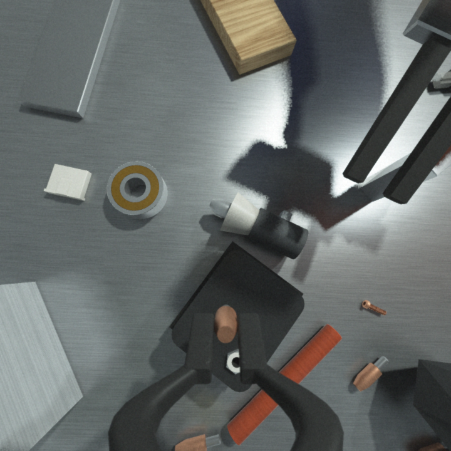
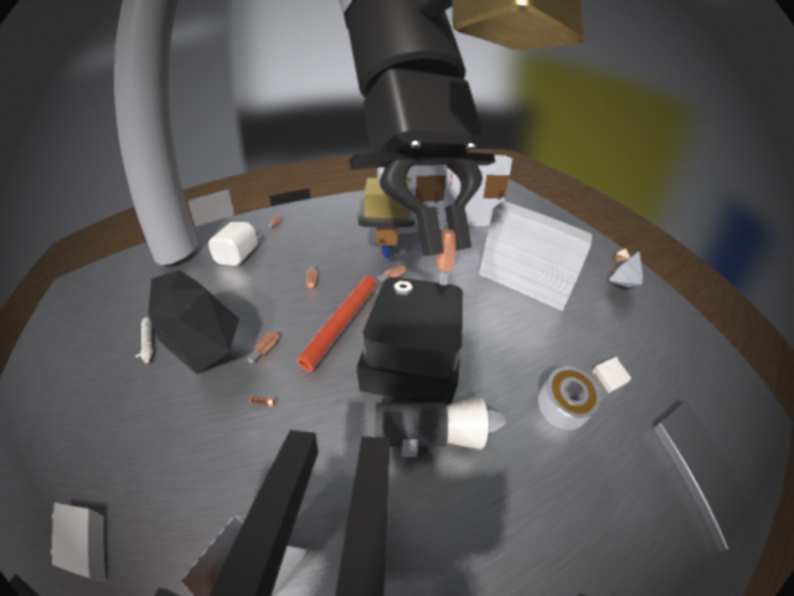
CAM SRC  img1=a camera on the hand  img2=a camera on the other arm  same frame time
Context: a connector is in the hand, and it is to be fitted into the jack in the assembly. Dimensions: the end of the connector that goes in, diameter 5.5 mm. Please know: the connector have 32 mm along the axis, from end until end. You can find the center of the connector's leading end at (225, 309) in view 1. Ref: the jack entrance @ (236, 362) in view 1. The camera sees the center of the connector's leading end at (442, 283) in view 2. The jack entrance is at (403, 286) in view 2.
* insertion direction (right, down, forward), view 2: [-0.04, 0.81, 0.59]
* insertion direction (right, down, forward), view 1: [0.00, 0.10, 0.99]
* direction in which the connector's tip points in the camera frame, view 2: [-0.02, 0.83, 0.55]
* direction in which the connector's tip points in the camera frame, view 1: [0.00, 0.06, 1.00]
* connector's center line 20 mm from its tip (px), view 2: (446, 252)
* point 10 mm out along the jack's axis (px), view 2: (404, 273)
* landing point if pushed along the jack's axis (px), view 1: (225, 300)
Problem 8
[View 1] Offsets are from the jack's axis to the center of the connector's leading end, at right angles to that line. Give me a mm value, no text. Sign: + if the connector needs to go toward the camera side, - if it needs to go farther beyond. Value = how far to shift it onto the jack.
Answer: -35.9
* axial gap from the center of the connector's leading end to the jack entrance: 22.2 mm
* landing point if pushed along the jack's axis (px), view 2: (438, 313)
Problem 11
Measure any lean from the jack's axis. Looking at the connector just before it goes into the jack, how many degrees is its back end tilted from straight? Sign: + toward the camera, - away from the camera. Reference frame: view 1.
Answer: -3°
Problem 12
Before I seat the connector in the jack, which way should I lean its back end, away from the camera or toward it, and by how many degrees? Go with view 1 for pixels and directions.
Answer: Toward the camera, by 3 degrees.
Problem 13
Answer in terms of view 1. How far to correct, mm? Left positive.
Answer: -3.8 mm
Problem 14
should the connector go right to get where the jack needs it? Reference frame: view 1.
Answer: yes
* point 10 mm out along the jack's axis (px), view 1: (237, 370)
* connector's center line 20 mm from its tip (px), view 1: (225, 323)
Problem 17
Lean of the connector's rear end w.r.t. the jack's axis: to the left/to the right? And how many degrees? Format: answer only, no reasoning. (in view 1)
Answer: 1 degree left
